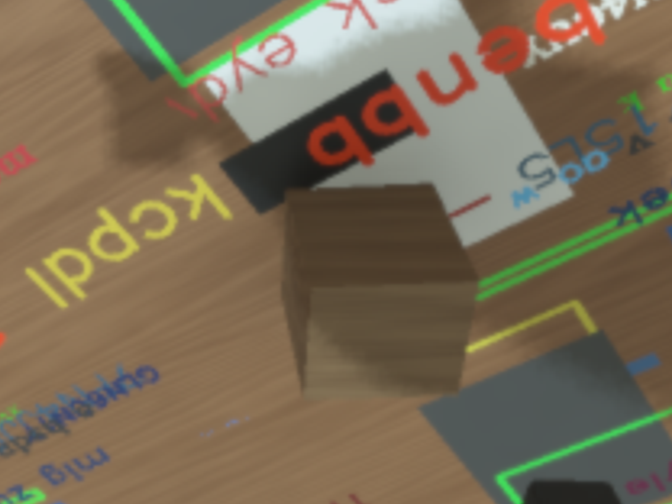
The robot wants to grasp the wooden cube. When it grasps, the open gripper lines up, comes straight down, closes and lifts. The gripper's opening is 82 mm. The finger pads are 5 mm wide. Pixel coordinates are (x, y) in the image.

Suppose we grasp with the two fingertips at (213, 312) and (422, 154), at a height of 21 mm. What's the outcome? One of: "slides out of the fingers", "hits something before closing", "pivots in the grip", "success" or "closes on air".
slides out of the fingers
